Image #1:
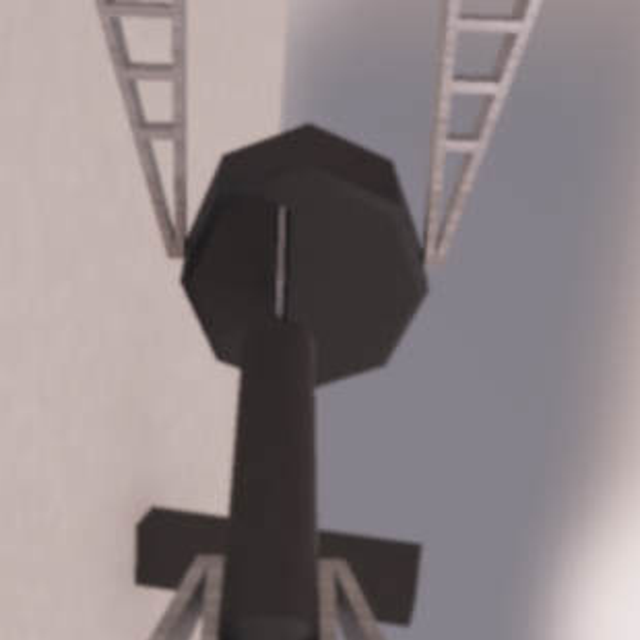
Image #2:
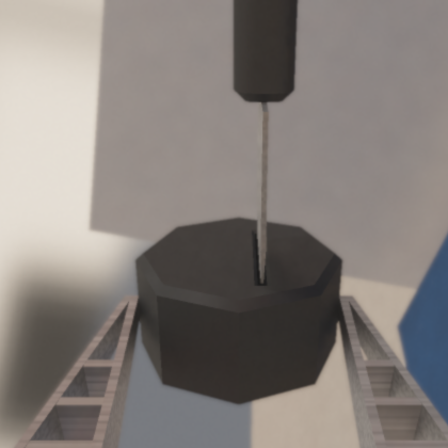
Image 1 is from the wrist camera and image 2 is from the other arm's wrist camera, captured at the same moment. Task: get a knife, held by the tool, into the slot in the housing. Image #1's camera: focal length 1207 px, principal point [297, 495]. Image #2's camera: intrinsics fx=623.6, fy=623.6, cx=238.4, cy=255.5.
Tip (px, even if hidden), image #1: [280, 262]
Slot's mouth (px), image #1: [278, 283]
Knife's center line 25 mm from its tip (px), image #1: [278, 327]
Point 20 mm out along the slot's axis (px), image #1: [277, 335]
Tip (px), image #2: [260, 259]
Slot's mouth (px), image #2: [260, 255]
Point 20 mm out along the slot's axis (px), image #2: [261, 169]
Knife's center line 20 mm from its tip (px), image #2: [261, 170]
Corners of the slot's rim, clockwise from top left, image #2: [254, 230], [262, 230], [267, 284], [257, 284]
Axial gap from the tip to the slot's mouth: 1 mm
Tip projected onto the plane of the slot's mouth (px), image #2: [260, 264]
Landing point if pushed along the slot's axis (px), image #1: [280, 259]

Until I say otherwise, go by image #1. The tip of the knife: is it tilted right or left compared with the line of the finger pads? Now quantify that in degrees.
0 deg

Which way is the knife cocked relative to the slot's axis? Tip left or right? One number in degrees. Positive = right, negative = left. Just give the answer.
0

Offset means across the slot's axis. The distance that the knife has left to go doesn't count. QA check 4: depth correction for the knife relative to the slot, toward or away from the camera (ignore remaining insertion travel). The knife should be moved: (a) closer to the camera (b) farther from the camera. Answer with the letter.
b

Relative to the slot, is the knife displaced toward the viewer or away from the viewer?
Toward the viewer

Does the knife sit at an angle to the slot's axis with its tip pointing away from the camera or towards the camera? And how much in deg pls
0 deg
